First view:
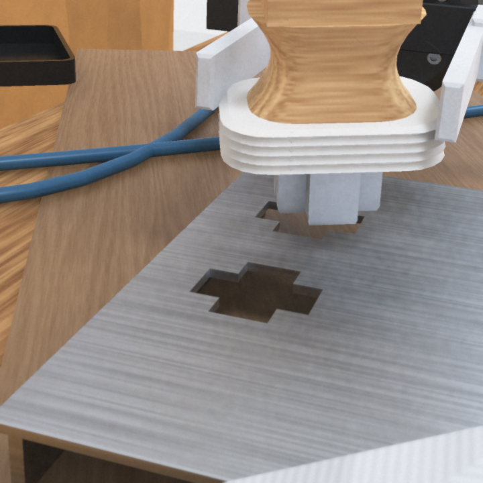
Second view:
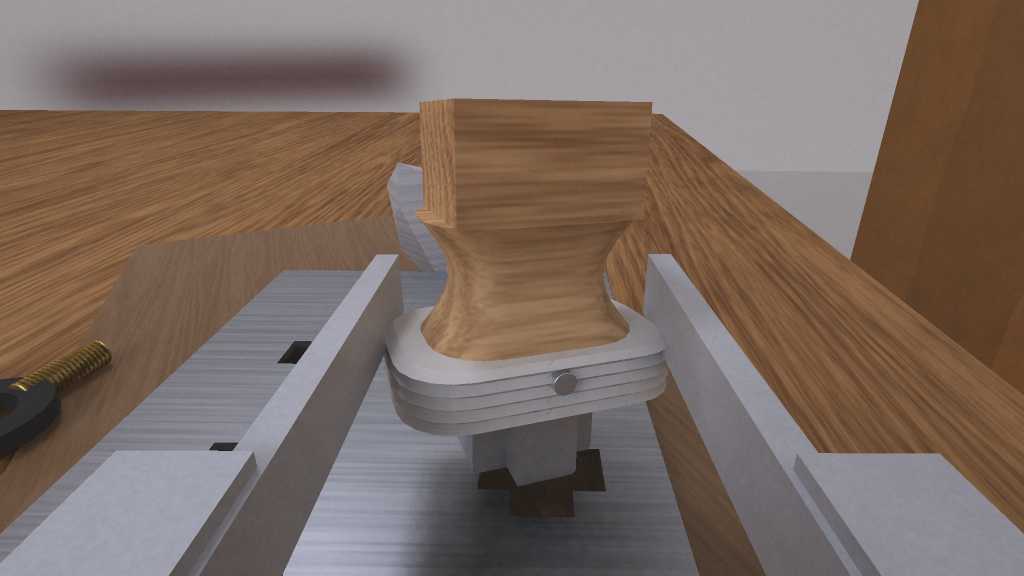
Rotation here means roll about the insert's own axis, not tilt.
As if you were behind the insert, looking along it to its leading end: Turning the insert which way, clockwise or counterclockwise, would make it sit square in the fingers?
clockwise
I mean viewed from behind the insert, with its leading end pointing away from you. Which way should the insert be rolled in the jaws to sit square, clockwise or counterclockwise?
clockwise
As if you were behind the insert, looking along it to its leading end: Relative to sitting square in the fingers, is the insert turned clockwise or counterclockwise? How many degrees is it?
counterclockwise, 21 degrees
